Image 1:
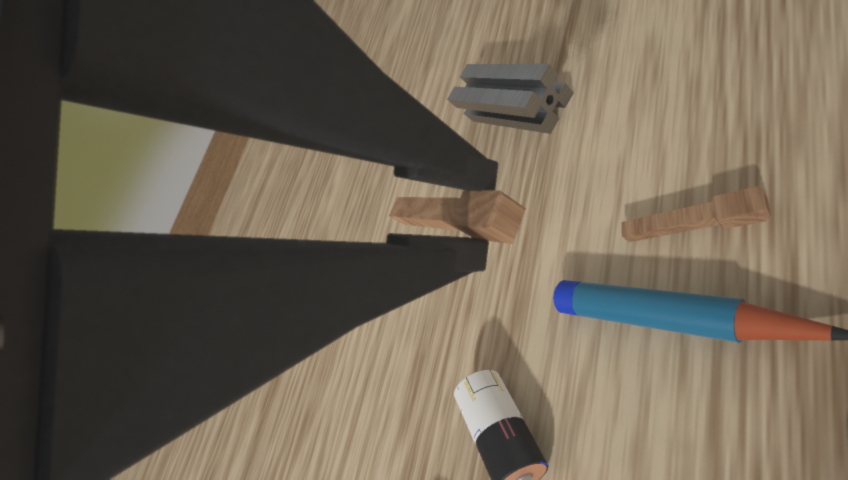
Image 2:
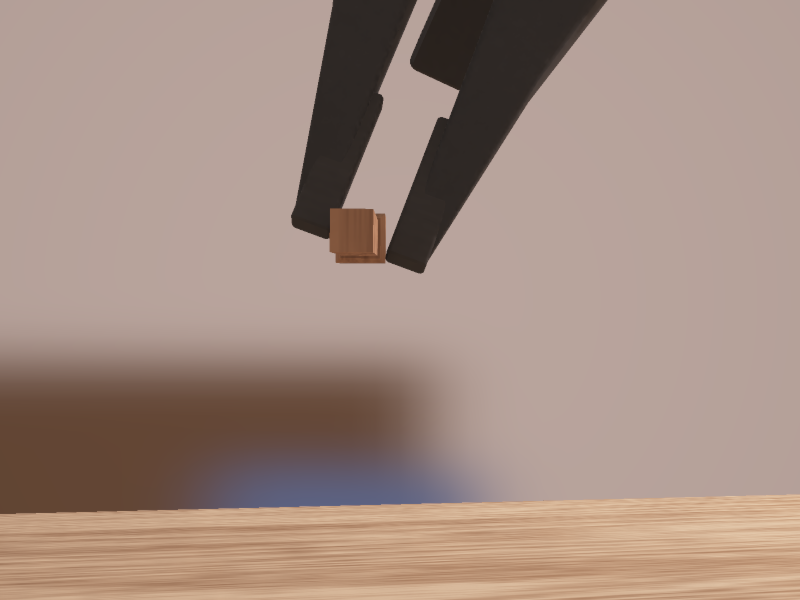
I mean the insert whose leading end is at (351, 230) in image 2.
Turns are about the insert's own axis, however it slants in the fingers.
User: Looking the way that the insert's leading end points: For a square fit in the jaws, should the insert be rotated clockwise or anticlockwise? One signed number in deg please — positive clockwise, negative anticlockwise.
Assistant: -20
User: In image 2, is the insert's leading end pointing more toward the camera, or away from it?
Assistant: toward
